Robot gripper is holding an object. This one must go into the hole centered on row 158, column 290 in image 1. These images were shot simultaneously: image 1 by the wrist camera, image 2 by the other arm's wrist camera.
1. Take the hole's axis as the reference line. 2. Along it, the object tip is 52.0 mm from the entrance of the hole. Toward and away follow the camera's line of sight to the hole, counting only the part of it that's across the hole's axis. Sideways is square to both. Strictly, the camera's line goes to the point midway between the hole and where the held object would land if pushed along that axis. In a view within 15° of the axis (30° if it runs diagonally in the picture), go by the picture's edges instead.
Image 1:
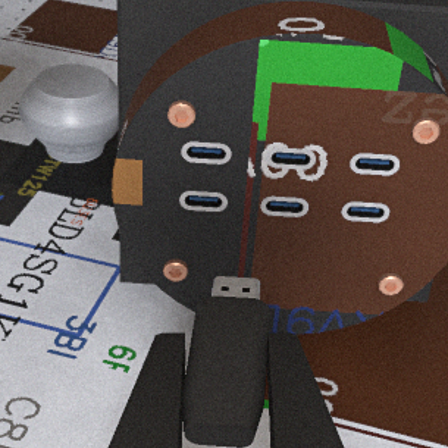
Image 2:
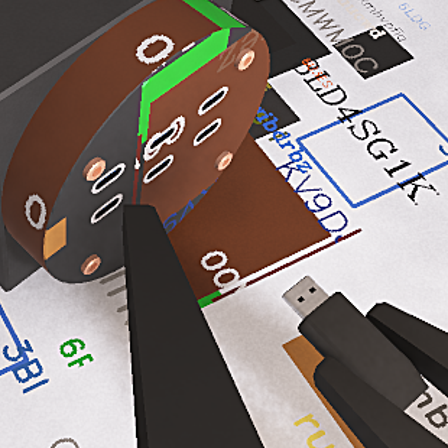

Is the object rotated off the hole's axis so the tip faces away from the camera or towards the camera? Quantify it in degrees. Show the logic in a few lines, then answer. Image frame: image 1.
Tip at (237, 281)
30 mm back along its center line: (220, 418)
If it were straight, that would be at (234, 408)
The difference has a component of 10.1 px away from the camera
At about 4.48 px/mm, that's 10.1 / 4.48 = 2.3 mm
Its rear end leans asin(2.3 / 30) = 4° that way, so its tip points towards the camera
=> 4° towards
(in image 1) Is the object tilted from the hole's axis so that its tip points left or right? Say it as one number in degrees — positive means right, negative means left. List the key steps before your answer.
Tip at (237, 281)
30 mm back along its center line: (220, 418)
If it were straight, that would be at (234, 408)
The difference has a component of 13.9 px left
At about 6.57 px/mm, that's 13.9 / 6.57 = 2.1 mm
Its rear end leans asin(2.1 / 30) = 4° that way, so its tip points right
=> 4
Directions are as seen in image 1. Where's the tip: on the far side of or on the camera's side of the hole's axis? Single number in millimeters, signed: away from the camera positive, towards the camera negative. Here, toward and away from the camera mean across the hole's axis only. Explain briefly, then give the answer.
Image 1: tip at (237, 281), hole at (290, 158)
Image 2: tip at (294, 285), hole at (162, 138)
Let g be the gap along the axis, d the offset away from image 1's camera, and s the offset to the right in image 1
s ≈ -11.1 mm
In image 1 it looks 20.9 mm out along the axis: 0.53 g + 0.84 d + 0.04 s = 20.9
In image 2 it looks 43.2 mm out along the axis: 0.92 g + 0.35 d + 0.17 s = 43.2
Solving: g = 51.8 mm, d = -7.3 mm
=> -7.3
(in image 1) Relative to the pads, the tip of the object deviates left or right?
right
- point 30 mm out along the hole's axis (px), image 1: (295, 238)
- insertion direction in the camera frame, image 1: [0.02, -0.62, 0.79]
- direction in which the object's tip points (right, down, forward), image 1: [0.09, -0.67, 0.73]
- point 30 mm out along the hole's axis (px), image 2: (250, 210)
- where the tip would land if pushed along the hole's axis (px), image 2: (130, 147)
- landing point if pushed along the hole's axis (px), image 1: (240, 130)
